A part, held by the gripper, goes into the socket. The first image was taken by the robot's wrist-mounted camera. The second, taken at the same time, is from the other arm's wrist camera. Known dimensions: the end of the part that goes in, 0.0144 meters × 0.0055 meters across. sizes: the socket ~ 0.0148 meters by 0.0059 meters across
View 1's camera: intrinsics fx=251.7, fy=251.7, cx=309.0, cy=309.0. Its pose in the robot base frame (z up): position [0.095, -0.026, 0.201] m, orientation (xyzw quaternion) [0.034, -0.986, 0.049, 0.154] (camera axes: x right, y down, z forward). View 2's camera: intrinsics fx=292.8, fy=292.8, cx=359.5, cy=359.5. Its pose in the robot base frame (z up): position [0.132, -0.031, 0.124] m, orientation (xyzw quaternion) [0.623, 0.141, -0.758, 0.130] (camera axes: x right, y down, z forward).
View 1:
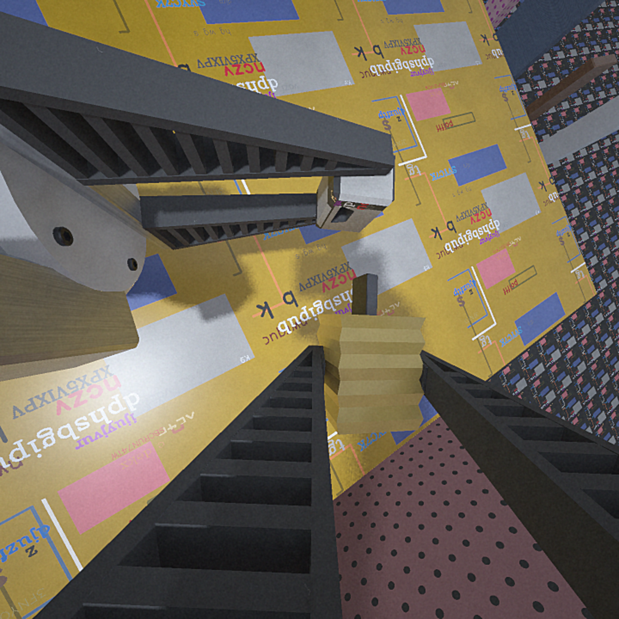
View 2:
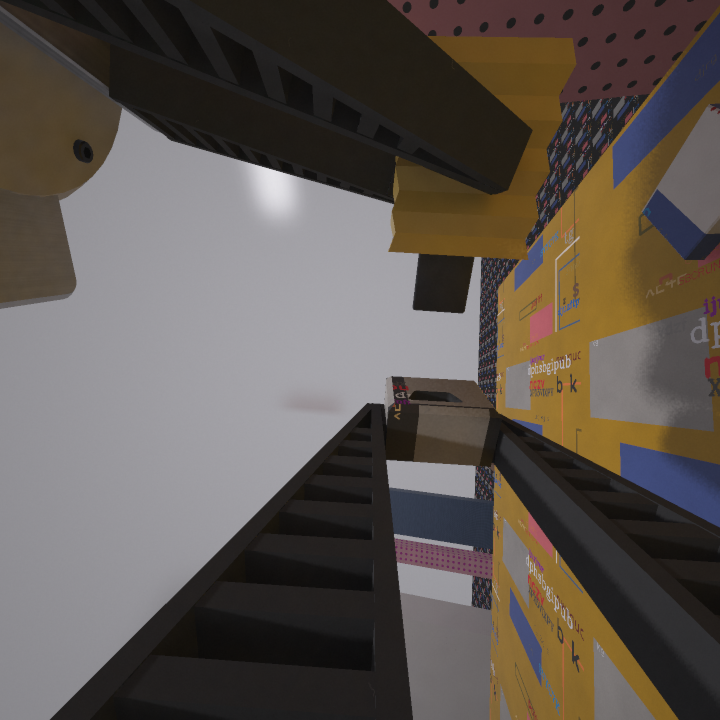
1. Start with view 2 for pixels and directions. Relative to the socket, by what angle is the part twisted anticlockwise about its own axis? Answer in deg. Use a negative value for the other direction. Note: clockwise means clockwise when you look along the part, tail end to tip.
-2

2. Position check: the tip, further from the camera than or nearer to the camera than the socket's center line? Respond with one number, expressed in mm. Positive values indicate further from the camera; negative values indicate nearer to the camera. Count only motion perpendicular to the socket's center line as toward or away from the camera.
9.5

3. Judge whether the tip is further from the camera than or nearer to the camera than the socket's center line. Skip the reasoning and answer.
further

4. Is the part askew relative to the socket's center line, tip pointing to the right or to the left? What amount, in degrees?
left, 1°

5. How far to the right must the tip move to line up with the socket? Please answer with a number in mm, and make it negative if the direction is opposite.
2.3

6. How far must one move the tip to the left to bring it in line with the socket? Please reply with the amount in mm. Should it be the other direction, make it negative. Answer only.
-2.3
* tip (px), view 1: (365, 276)
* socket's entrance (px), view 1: (342, 215)
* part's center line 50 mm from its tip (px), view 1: (361, 410)
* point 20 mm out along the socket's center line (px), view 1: (341, 268)
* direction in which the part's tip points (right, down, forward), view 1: [0.04, -1.00, 0.03]
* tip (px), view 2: (436, 310)
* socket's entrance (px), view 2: (433, 396)
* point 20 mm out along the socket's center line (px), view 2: (443, 326)
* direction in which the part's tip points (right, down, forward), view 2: [-0.05, 0.93, 0.35]
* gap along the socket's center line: 22.4 mm
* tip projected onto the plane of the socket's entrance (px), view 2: (427, 381)
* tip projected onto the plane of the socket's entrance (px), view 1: (367, 218)
